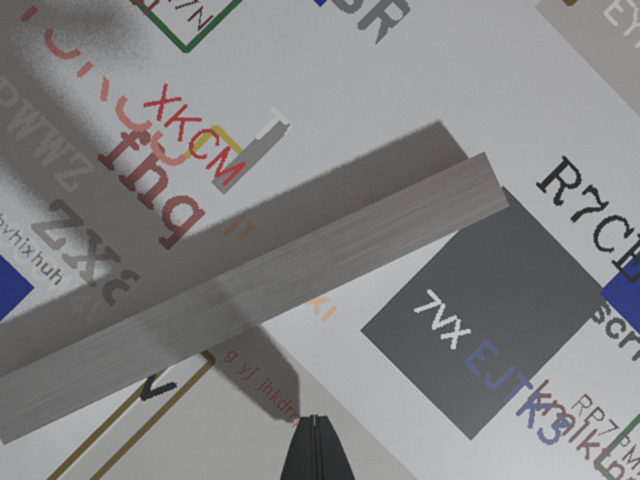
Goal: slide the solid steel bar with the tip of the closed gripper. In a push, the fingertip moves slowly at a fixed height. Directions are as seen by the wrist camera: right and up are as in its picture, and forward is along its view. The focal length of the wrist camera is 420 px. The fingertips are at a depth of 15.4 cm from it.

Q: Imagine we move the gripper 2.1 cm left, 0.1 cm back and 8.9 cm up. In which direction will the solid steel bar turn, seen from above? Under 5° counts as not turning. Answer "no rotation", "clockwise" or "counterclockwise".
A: counterclockwise

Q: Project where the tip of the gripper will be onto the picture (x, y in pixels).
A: (257, 194)
